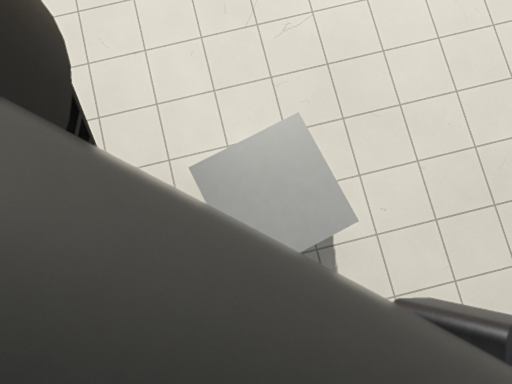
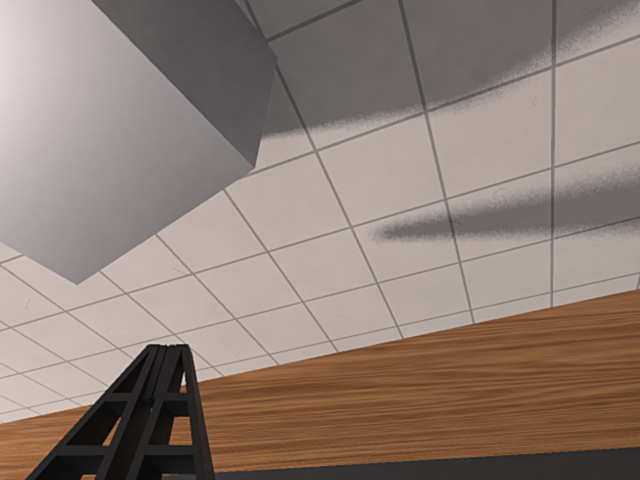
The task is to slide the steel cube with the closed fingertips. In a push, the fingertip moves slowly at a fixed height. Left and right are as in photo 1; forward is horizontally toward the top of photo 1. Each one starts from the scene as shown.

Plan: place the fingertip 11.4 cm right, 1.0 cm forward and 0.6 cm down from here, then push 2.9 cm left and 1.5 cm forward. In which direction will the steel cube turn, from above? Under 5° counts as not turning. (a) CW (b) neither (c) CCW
c

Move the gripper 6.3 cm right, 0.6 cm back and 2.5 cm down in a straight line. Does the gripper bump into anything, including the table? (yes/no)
yes

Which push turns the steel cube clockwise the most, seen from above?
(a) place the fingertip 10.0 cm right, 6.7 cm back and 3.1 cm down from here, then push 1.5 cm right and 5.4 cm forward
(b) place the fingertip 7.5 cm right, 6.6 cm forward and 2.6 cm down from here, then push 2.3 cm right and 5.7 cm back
(b)

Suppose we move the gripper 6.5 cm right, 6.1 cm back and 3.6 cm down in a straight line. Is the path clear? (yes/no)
no

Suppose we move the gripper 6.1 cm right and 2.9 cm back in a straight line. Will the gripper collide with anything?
Yes
